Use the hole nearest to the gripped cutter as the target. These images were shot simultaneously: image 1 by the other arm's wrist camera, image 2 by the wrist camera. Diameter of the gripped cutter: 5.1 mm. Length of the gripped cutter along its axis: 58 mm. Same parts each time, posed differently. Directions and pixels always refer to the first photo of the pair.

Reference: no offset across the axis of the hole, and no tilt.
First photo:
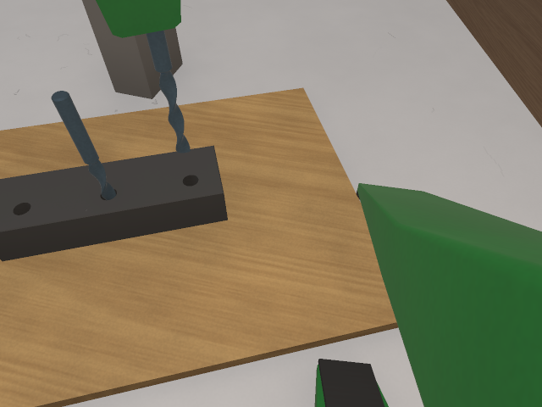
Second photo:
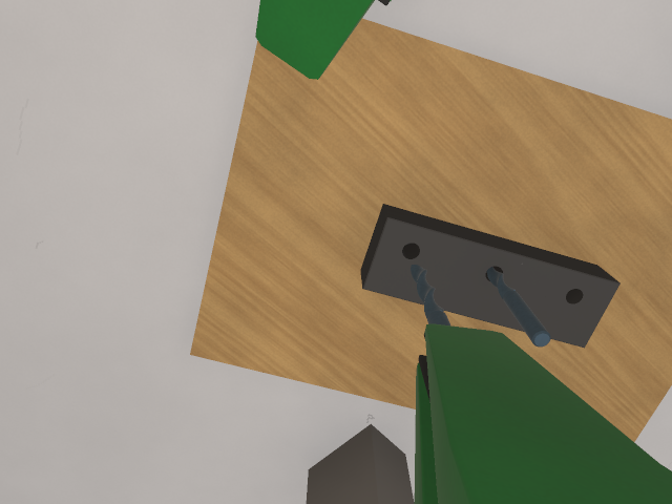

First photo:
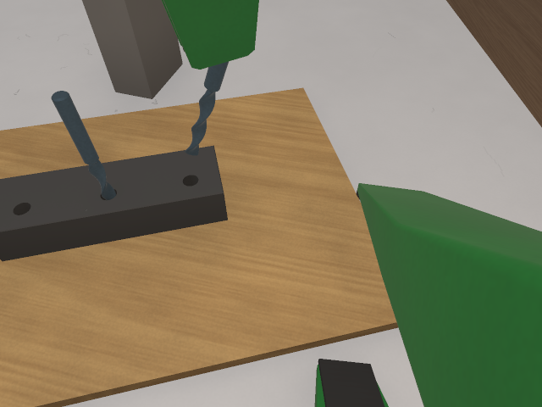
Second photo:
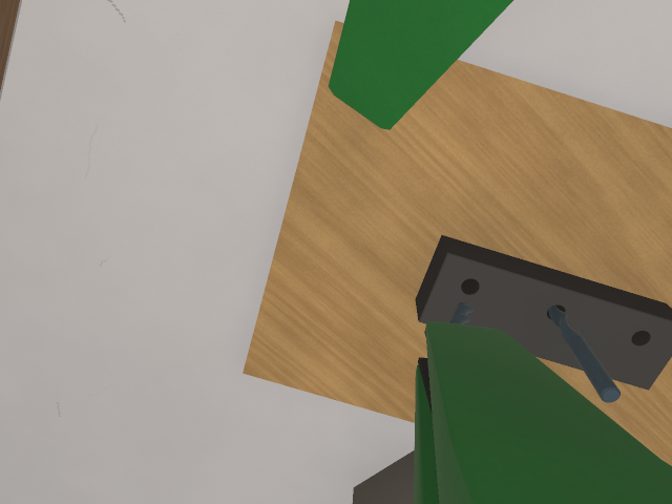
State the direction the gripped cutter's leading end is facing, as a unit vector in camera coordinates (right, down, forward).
[-0.35, 0.52, 0.78]
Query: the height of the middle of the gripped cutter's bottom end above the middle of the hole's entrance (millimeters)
12 mm

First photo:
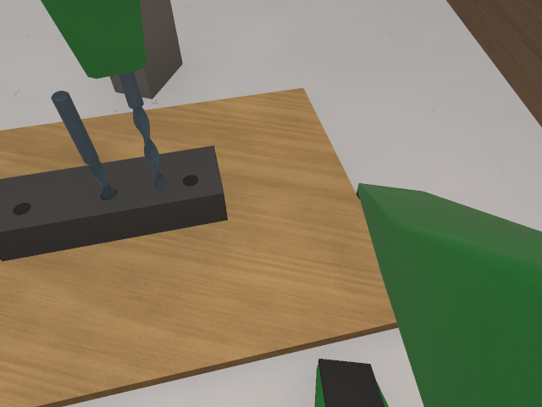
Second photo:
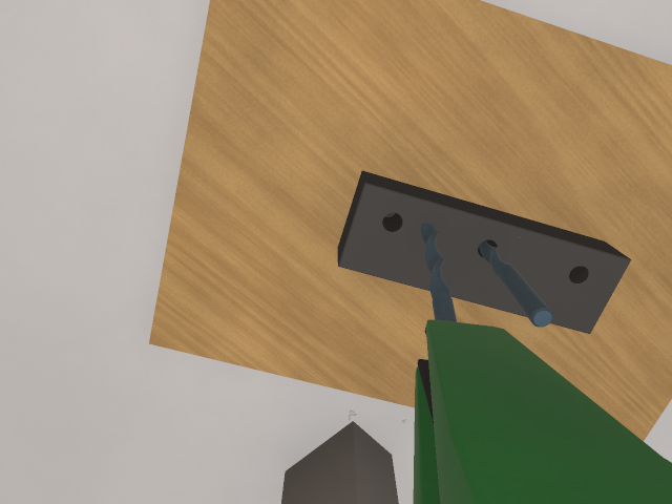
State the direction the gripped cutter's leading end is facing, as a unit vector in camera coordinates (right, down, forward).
[0.11, 0.82, 0.57]
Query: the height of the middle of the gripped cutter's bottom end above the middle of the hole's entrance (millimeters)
1 mm

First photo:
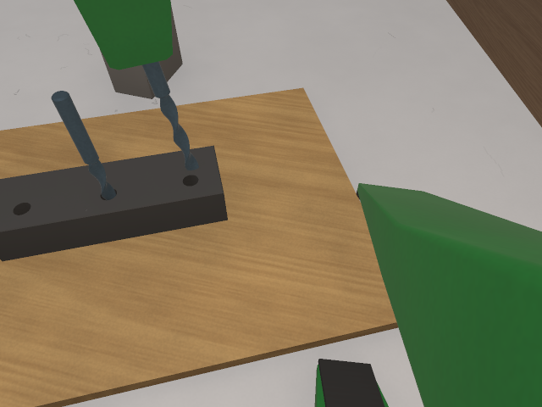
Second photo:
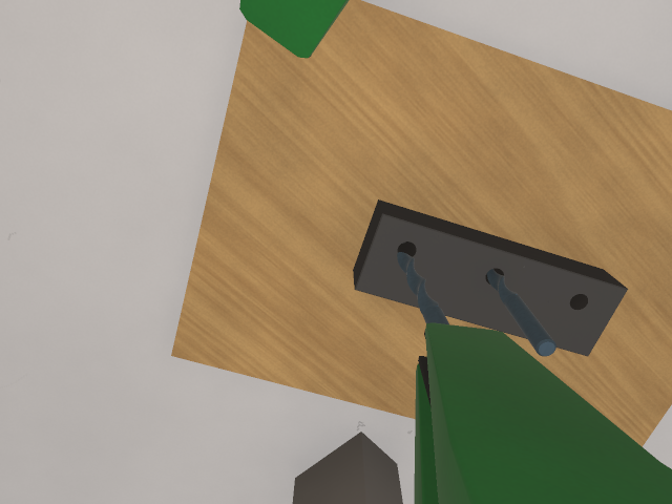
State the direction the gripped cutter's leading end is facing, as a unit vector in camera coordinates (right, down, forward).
[0.15, 0.65, 0.75]
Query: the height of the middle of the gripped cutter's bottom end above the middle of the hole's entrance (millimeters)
6 mm

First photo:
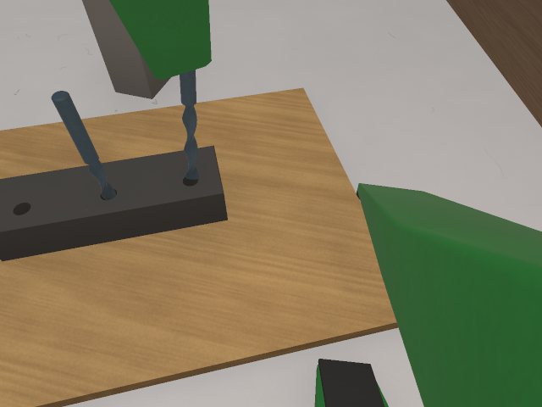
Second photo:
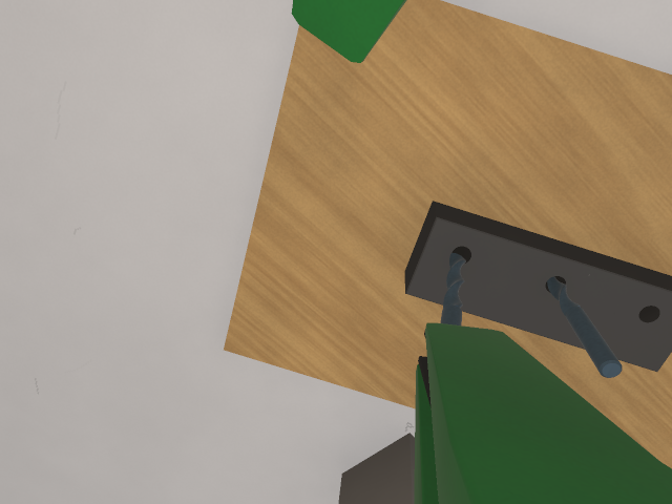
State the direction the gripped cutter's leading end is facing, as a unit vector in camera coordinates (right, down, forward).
[-0.10, 0.72, 0.69]
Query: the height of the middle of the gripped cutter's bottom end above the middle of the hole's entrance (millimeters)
0 mm
